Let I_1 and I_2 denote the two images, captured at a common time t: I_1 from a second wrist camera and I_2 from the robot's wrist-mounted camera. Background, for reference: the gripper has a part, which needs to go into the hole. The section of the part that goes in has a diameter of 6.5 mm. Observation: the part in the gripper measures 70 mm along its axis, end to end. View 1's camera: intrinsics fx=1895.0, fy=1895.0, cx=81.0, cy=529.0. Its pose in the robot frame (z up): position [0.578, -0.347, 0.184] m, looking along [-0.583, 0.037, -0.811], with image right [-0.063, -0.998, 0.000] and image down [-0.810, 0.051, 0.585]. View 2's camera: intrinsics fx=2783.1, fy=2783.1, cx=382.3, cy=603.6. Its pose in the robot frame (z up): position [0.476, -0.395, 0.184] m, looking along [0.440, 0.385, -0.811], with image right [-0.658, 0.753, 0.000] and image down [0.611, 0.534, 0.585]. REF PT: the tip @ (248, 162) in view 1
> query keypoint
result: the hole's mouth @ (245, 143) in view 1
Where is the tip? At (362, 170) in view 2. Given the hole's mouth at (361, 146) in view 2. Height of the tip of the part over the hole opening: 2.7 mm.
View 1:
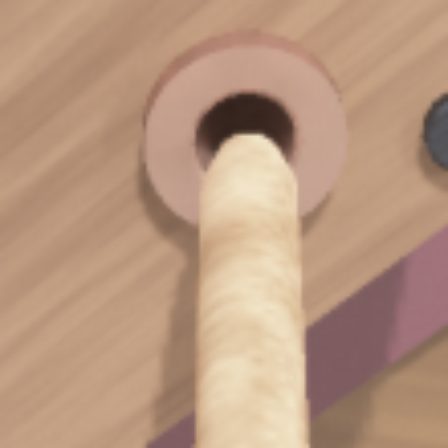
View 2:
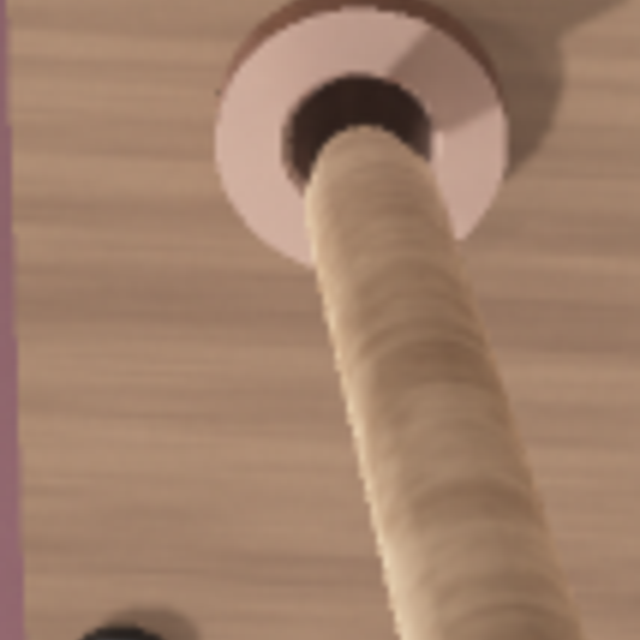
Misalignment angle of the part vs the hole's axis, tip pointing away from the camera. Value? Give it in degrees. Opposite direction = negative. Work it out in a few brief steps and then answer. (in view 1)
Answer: If it were straight, the part would be seen about 25° from end-on
It's seen about 31° from end-on
Its tail end leans 31 - 25 = 6° away from the camera, so its tip points towards the camera
Answer: -6
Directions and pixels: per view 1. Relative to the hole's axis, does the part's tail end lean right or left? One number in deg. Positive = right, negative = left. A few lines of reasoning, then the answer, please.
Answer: Tip at (248, 162)
20 mm back along its center line: (250, 336)
If it were straight, that would be at (272, 304)
The difference has a component of 26.9 px left
At about 16.64 px/mm, that's 26.9 / 16.64 = 1.6 mm
Its tail end leans asin(1.6 / 20) = 5° that way, so its tip points right
Answer: -5
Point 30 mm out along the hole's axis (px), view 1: (282, 364)
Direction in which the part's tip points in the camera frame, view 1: [0.06, -0.67, 0.74]
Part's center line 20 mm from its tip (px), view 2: (417, 370)
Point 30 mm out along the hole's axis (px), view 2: (356, 484)
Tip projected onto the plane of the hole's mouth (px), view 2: (363, 144)
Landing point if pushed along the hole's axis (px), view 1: (245, 145)
